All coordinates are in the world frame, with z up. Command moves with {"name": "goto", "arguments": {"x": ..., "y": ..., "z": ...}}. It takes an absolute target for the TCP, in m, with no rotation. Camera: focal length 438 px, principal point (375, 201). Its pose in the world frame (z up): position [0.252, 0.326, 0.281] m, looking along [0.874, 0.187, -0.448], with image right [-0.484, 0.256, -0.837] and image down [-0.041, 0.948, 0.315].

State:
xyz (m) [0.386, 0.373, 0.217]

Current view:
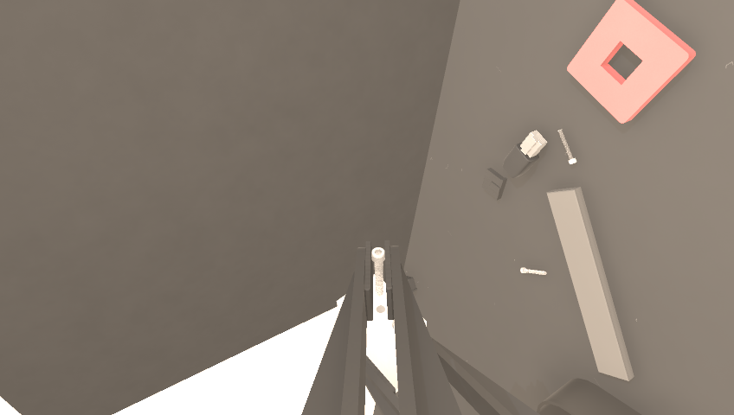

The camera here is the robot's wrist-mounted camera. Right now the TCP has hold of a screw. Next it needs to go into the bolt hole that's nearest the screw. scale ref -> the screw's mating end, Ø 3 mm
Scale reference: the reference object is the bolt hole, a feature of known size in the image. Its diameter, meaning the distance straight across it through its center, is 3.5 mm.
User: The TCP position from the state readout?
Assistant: [0.386, 0.373, 0.217]
